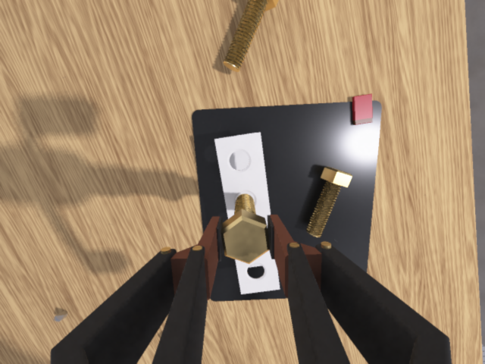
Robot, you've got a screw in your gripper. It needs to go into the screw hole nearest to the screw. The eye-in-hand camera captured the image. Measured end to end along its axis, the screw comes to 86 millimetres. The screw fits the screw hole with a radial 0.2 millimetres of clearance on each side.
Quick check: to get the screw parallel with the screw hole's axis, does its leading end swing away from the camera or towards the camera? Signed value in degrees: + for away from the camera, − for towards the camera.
-0.4
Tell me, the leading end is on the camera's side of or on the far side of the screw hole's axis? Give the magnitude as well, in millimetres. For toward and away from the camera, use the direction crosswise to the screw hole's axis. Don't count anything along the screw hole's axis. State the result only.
1 mm to the far side
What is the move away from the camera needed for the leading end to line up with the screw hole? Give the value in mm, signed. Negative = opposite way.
-1
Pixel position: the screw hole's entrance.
(245, 200)
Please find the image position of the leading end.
(244, 202)
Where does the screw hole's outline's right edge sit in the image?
(254, 200)
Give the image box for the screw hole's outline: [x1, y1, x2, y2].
[235, 191, 254, 209]
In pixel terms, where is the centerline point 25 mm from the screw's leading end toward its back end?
(244, 210)
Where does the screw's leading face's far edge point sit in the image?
(245, 210)
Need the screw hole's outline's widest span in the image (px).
19
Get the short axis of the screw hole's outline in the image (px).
18
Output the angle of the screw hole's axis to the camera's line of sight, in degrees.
17.9
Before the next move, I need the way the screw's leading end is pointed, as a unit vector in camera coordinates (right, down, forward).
[0.00, -0.22, 0.98]
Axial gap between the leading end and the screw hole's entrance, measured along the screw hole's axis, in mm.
Can't tell exactly from this far: probably 0 to 16 mm. A closer look would settle it.
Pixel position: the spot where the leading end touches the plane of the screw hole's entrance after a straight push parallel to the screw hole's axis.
(244, 201)
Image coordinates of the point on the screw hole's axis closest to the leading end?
(245, 201)
